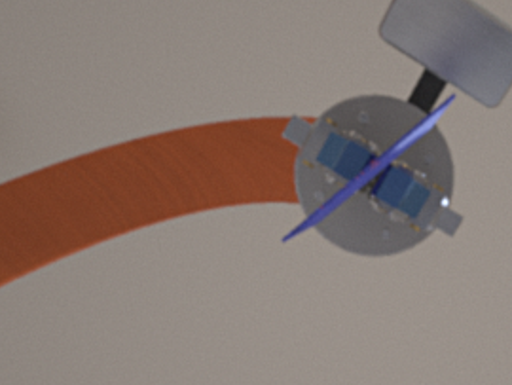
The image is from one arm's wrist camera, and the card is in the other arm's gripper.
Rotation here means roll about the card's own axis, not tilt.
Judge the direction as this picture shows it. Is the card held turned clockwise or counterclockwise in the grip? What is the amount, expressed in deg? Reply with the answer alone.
Clockwise, 20°
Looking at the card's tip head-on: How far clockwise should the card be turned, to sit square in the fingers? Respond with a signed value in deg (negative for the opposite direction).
-20
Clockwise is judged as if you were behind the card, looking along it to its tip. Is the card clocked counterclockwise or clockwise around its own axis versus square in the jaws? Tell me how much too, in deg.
Counterclockwise, 20°
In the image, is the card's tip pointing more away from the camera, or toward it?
Toward
